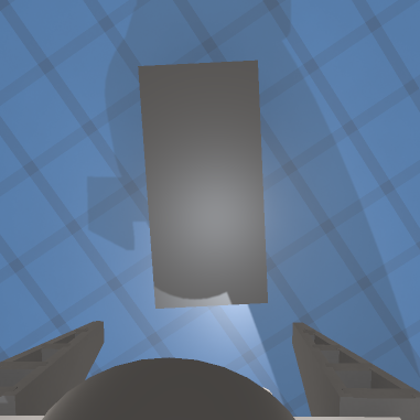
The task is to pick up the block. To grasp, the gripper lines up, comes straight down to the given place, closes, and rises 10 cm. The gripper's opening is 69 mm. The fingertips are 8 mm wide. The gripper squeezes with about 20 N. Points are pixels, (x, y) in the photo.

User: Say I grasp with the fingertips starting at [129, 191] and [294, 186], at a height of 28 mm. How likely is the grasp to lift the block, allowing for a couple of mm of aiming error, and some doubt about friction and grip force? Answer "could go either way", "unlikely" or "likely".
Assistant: could go either way
